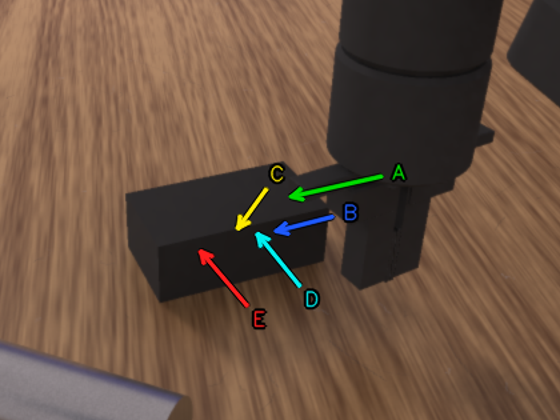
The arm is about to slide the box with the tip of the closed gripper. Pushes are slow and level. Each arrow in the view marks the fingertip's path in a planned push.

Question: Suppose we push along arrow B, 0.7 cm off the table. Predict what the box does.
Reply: It slides along with almost no turn.
